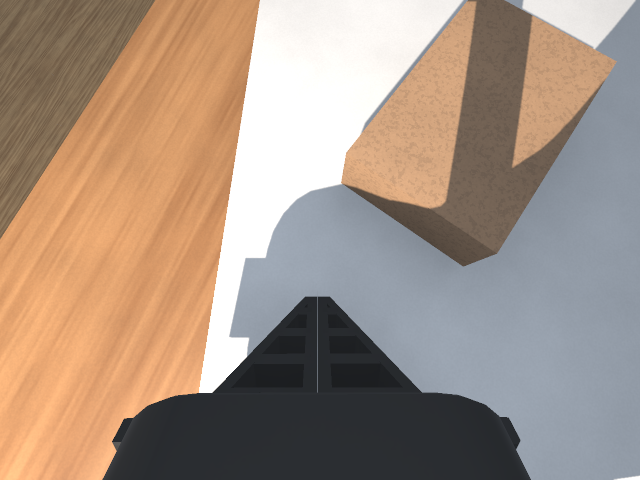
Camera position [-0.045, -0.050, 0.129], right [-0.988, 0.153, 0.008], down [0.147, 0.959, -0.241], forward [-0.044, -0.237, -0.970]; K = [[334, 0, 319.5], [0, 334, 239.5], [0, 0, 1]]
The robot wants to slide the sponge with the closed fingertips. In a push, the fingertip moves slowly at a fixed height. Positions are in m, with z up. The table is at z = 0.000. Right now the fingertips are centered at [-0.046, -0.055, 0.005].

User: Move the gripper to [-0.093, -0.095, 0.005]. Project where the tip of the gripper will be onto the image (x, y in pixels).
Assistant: [420, 186]

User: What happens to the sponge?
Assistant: It slides along with almost no turn.

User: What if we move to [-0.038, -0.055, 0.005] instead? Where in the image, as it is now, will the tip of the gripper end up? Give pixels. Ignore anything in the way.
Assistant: [296, 310]

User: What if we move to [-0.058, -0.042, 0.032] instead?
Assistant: [367, 342]

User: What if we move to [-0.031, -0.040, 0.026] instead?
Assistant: [273, 364]
